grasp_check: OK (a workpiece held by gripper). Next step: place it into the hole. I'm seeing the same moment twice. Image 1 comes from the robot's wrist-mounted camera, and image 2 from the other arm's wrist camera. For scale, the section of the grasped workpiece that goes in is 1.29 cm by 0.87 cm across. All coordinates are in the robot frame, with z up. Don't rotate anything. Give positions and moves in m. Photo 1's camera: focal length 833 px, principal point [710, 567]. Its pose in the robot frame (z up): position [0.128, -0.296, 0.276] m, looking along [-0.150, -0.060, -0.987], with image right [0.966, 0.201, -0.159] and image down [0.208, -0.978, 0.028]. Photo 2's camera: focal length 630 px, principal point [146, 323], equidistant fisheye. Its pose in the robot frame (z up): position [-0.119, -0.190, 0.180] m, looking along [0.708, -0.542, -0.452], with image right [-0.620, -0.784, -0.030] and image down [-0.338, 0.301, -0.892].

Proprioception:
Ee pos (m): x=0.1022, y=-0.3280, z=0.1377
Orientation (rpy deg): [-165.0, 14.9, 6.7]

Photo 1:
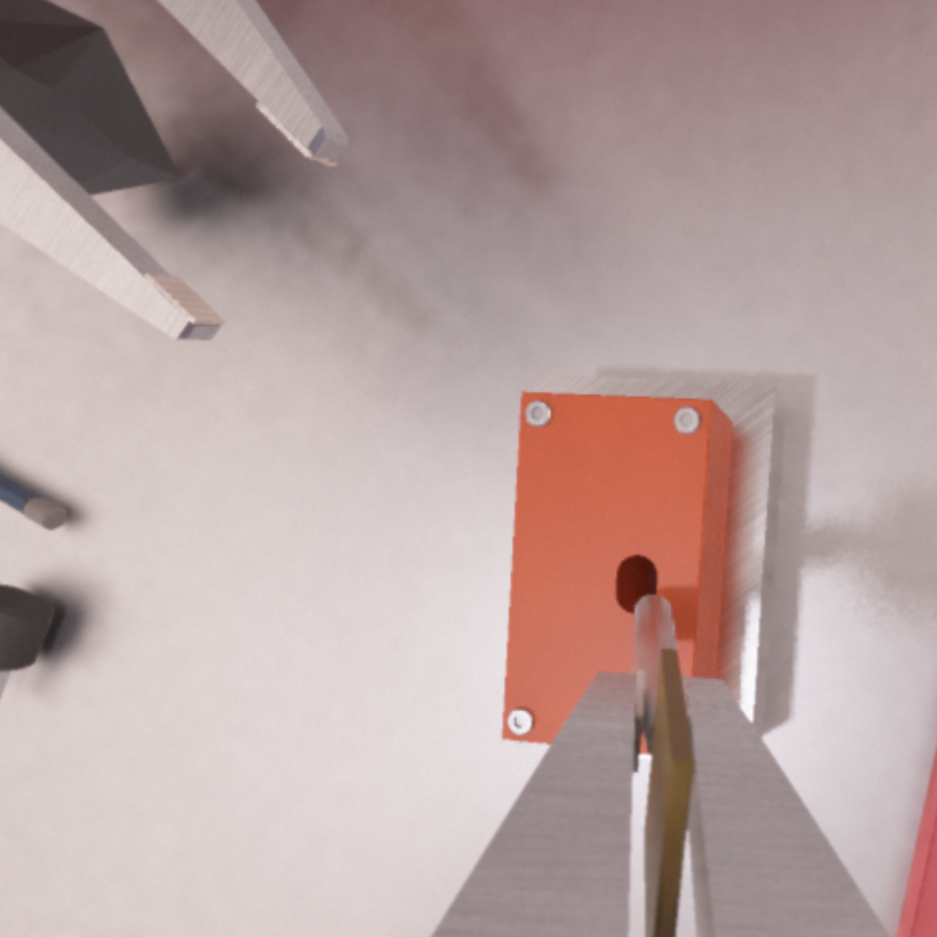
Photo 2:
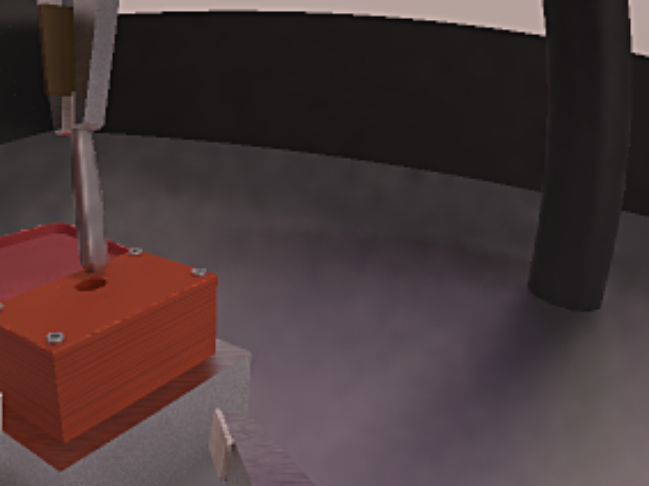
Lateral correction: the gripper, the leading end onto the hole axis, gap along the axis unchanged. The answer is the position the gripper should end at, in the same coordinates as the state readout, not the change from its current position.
x=0.0964, y=-0.3215, z=0.1377
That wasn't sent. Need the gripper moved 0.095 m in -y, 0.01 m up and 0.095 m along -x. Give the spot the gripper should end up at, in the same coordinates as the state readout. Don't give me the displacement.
x=0.0072, y=-0.4230, z=0.1477
